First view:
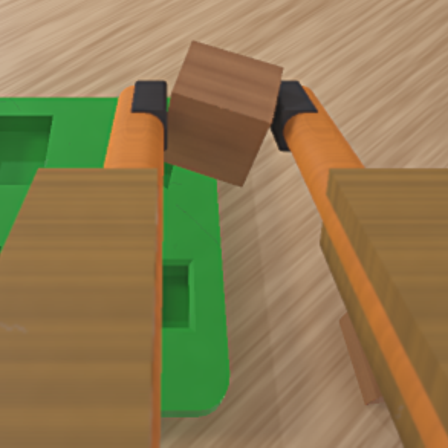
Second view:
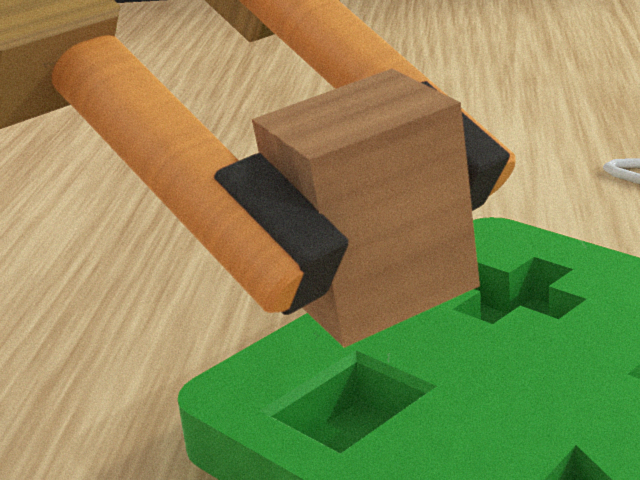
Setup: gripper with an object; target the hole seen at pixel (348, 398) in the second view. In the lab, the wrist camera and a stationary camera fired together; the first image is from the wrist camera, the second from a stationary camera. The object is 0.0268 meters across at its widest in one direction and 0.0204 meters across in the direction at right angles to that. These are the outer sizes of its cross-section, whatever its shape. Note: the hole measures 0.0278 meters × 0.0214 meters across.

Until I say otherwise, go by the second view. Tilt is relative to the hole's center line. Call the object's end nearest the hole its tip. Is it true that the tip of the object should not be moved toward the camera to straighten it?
No
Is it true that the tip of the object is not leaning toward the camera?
Yes
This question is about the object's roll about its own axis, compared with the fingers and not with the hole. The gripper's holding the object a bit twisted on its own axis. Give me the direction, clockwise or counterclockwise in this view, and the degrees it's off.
Clockwise, 17°
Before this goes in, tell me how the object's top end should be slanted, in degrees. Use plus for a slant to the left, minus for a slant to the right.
-4°
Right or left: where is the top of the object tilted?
left
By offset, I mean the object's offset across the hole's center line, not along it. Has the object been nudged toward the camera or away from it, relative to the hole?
Toward it
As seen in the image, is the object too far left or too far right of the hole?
Too far right
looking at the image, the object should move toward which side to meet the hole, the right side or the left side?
the left side
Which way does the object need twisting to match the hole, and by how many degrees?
Counterclockwise, 17°
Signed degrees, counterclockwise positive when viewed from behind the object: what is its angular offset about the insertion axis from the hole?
-17
